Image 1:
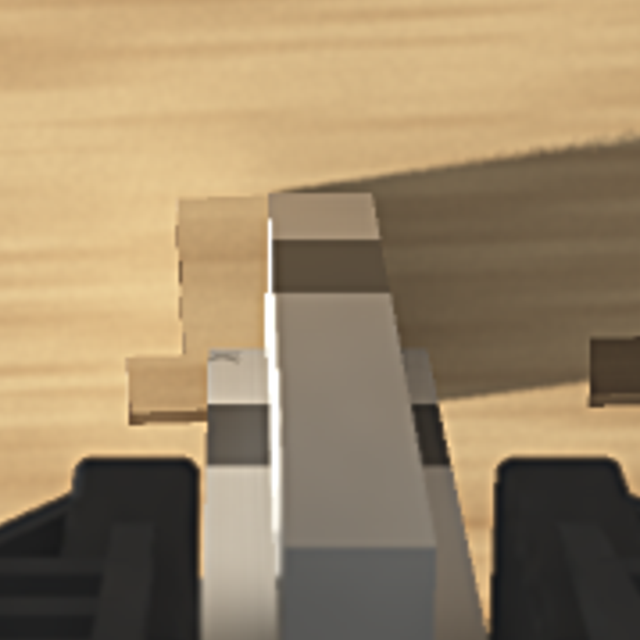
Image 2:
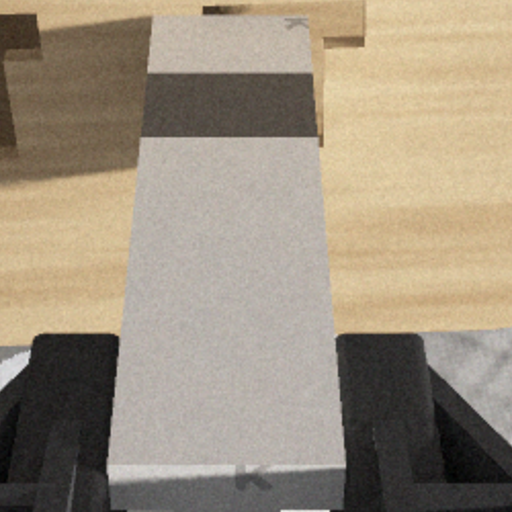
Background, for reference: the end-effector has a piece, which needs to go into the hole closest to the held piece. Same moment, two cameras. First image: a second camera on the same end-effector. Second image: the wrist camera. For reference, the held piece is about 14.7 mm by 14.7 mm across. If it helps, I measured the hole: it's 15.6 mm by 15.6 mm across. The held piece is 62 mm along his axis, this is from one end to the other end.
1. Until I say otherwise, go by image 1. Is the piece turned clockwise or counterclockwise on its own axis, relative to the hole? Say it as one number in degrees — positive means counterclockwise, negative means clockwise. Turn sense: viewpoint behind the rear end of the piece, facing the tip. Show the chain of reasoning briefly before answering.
Across its tip, its midline runs from [208, 300] to [428, 300]
Matched to the hole, that would run from [208, 304] to [428, 296]
So it's rolled about 2° clockwise
=> -2
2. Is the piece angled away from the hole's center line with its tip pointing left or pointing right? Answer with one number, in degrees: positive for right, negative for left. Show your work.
Tip at [318, 300]
50 mm back along its center line: [347, 593]
If it were straight, that would be at [347, 593]
The difference has a component of 0.0 px right
At about 20.06 px/mm, that's 0.0 / 20.06 = 0.0 mm
Its rear end leans asin(0.0 / 50) = 0° that way
=> 0
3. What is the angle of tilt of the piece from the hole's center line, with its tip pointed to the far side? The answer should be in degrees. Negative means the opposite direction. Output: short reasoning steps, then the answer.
If it were straight, the piece would be seen about 17° from end-on
It's seen about 17° from end-on
Its rear end leans 17 - 17 = 0°
=> 0
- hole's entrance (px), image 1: [239, 310]
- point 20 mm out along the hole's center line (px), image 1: [240, 409]
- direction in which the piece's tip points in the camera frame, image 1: [0.00, -0.39, 0.92]
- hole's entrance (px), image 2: [284, 78]
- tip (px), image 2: [230, 86]
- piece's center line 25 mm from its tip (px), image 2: [229, 228]
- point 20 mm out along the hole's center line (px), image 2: [290, 188]
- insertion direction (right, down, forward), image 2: [0.00, -0.67, 0.74]
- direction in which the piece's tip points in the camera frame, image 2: [0.00, -0.67, 0.74]
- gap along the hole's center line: 0.1 mm
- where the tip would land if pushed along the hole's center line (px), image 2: [230, 85]
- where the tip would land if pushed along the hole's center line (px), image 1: [318, 299]
